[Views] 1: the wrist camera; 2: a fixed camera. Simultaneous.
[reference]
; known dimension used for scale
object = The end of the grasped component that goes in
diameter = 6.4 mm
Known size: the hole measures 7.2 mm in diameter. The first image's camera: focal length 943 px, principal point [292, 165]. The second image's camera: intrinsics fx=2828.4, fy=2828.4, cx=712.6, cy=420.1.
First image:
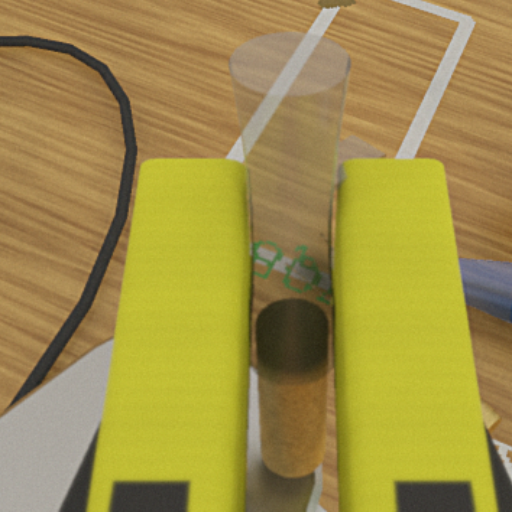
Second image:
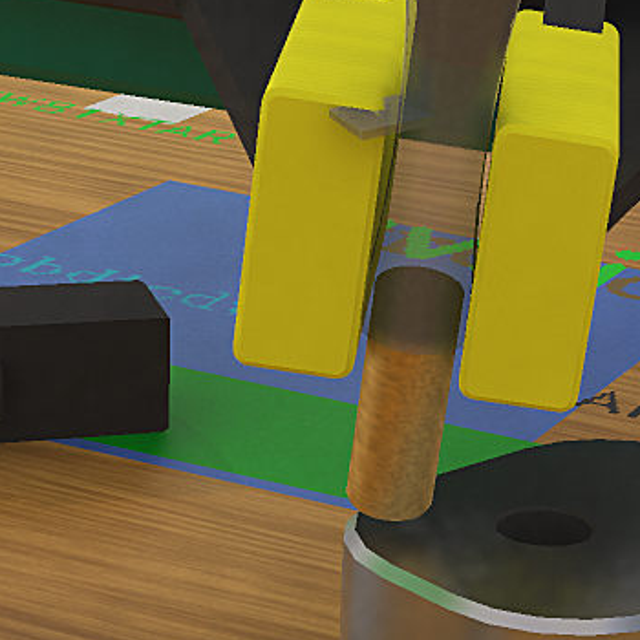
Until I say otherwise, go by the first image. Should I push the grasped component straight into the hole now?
Not yet. Swing the grasped component's rear end 6.2° right and 10.3° towards the camera, pivoting on its bottom. Move the grasped component 12 mm left and 3 mm towards the camera. Then slide it straight in.

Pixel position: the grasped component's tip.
[293, 450]

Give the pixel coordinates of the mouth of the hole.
[171, 474]

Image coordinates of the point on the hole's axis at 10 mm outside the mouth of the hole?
[170, 427]

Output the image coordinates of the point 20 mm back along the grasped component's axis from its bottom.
[291, 308]

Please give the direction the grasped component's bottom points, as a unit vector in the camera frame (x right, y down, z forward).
[0.01, 0.79, 0.61]

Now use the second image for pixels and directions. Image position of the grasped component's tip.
[389, 497]

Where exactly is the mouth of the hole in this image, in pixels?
[545, 525]

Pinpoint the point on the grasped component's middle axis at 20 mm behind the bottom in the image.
[423, 262]

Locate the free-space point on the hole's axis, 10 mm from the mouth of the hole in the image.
[553, 401]

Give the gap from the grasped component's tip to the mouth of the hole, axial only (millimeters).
2

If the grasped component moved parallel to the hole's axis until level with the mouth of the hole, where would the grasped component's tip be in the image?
[387, 525]

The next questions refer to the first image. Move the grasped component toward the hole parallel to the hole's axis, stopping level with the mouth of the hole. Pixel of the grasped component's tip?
[290, 460]

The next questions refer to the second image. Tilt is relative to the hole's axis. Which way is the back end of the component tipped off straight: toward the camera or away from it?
The back end is tipped toward the camera.

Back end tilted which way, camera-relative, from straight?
Toward the camera.
